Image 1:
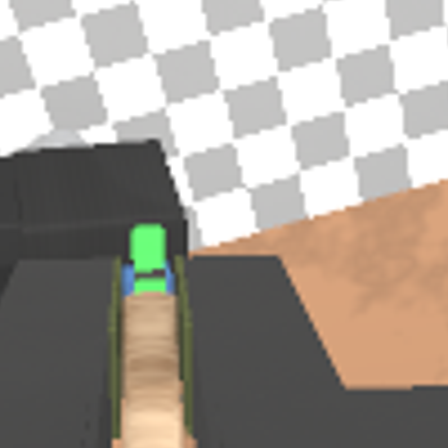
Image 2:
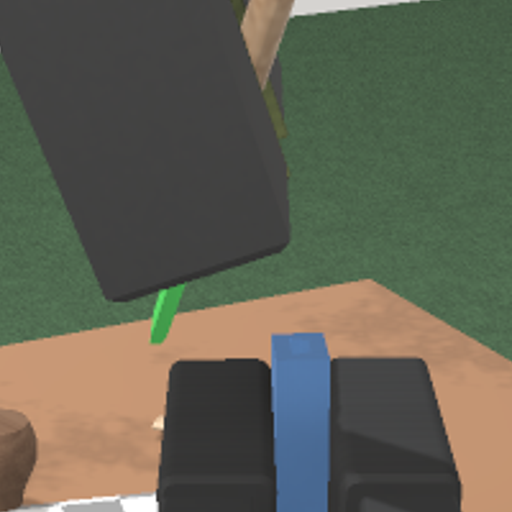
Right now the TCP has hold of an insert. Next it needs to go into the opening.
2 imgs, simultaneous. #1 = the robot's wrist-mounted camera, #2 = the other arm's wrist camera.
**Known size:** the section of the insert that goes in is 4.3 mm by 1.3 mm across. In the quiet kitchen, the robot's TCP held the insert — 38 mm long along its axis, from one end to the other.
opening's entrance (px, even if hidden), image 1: (149, 291)
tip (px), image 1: (148, 227)
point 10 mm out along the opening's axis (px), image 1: (163, 328)
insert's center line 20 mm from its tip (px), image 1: (150, 340)
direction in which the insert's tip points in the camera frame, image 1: [-0.03, -0.80, 0.60]
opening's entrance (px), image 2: (300, 346)
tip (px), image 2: (156, 337)
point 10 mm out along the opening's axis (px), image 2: (301, 222)
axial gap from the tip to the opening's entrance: 1.0 mm
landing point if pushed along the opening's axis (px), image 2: (156, 348)
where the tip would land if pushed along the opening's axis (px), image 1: (146, 224)
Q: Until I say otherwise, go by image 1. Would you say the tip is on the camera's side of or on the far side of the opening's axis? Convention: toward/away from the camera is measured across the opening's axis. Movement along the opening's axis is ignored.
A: camera's side
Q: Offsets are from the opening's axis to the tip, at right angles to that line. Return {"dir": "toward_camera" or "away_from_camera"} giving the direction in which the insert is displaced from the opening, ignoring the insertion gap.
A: {"dir": "toward_camera"}
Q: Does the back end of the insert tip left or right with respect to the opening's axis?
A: left
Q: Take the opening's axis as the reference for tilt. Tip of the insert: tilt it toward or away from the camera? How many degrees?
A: Away, 15°
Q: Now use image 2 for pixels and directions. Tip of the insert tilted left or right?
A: Left
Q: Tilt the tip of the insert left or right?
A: Right
